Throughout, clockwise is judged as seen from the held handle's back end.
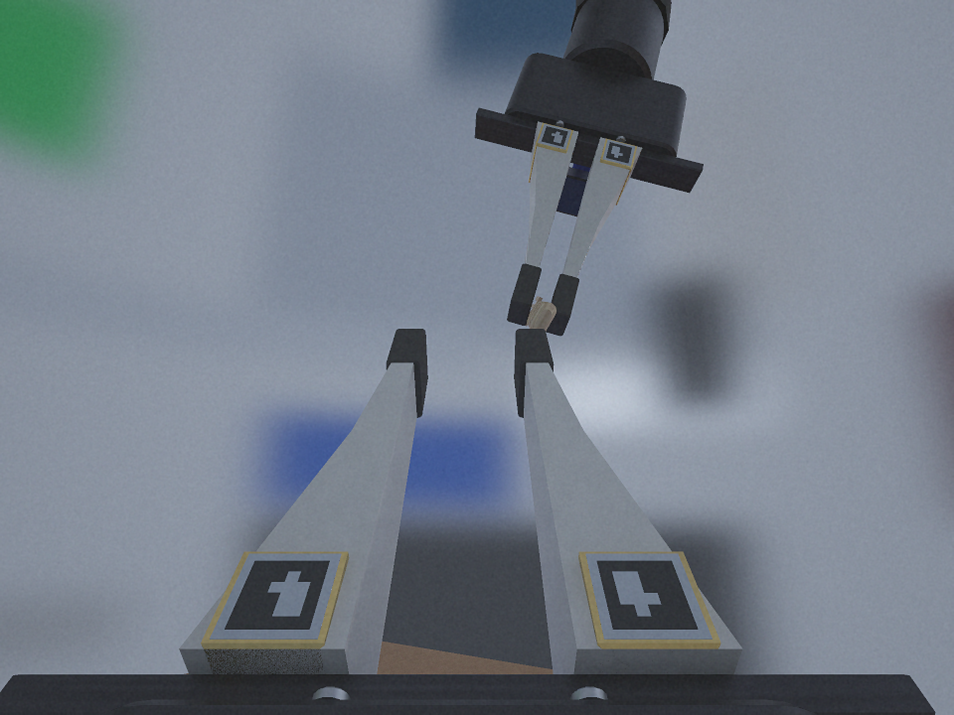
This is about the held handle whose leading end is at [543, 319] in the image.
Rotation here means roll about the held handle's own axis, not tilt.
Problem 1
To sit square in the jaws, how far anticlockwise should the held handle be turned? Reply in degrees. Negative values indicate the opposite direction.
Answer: -14
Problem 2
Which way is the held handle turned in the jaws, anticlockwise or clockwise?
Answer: anticlockwise
